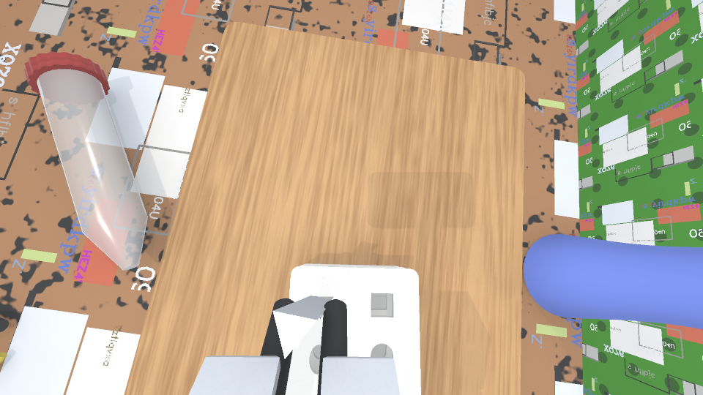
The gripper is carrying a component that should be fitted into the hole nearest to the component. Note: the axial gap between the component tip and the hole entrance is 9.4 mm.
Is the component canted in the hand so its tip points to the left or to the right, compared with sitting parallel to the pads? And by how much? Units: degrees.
2.5° right
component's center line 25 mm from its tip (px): (313, 310)

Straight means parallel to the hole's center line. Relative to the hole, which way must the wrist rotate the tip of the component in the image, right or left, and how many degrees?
Left, 2.4 degrees
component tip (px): (320, 304)
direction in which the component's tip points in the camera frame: [-0.01, 0.29, 0.96]

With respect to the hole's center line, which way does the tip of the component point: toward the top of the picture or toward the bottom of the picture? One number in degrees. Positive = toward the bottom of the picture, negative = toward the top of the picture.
5.2
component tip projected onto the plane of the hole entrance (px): (321, 301)
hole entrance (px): (321, 303)

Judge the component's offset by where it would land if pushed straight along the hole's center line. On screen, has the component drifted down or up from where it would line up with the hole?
Up
